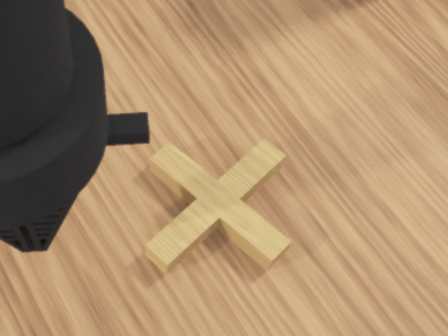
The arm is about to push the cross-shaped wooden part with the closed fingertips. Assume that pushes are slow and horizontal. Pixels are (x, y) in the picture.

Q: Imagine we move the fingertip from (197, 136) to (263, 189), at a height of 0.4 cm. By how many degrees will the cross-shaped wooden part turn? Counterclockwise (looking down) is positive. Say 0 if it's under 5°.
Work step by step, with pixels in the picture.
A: In the picture, it goes mostly right.
The center of mass is at (217, 204).
The push's line passes above the center of mass.
Pushing right, above the center of mass, turns it clockwise.
Answer: -30
